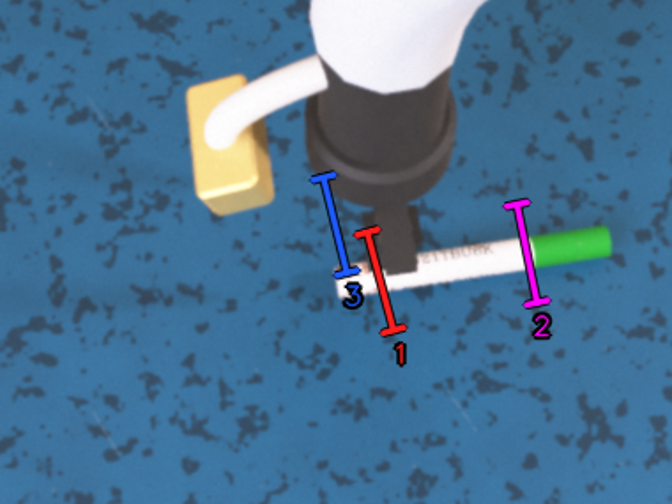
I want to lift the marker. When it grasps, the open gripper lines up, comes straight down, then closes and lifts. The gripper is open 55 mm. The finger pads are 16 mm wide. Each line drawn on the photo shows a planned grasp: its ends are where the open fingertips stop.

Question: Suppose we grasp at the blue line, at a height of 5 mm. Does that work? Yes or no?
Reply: No
